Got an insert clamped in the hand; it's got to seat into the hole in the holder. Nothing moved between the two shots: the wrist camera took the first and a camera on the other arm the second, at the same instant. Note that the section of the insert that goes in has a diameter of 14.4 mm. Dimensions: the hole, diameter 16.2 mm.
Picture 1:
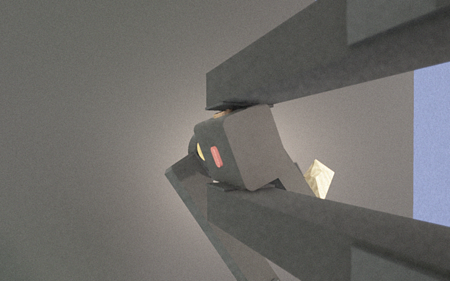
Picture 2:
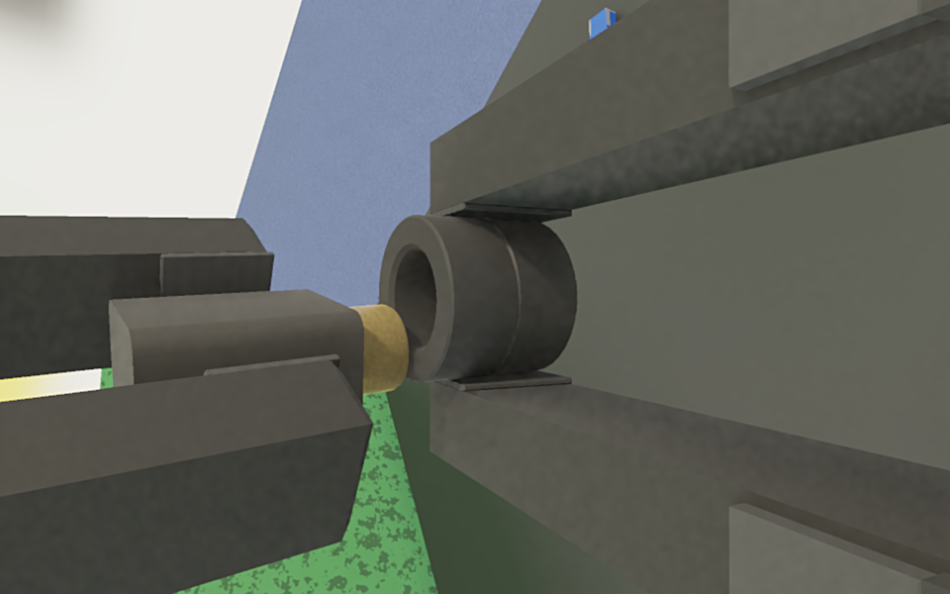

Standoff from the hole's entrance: 1.5 mm
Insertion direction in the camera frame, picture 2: [0.85, -0.02, 0.52]
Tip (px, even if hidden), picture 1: (212, 146)
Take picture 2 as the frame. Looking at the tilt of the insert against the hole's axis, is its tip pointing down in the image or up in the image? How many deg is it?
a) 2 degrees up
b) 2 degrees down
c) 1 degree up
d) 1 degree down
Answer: a
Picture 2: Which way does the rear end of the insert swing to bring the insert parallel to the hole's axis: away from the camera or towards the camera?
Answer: Away
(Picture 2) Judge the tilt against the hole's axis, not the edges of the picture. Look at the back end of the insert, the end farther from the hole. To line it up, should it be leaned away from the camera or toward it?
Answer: Away
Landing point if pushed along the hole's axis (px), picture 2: (397, 346)
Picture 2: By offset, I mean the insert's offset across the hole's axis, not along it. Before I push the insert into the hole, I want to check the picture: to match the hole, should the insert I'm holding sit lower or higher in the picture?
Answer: higher
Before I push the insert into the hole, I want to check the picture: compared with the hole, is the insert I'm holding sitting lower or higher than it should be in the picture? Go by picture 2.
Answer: lower
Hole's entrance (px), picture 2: (410, 298)
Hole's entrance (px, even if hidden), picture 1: (231, 147)
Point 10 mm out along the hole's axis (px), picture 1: (241, 146)
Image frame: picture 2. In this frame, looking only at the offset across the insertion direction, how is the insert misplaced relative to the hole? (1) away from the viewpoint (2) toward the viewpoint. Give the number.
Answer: 1
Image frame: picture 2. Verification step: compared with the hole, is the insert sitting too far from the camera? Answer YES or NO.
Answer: YES
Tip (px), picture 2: (388, 347)
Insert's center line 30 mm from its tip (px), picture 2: (196, 370)
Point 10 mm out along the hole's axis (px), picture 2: (351, 300)
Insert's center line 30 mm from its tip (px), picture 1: (244, 146)
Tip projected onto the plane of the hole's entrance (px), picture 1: (211, 146)
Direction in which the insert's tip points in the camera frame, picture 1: [-0.41, 0.02, 0.91]
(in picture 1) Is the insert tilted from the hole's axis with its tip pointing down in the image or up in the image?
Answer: Up
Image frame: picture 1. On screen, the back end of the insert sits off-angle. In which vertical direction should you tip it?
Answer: Up
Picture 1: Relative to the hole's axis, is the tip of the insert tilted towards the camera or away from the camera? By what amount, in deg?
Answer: Away, 1 degree
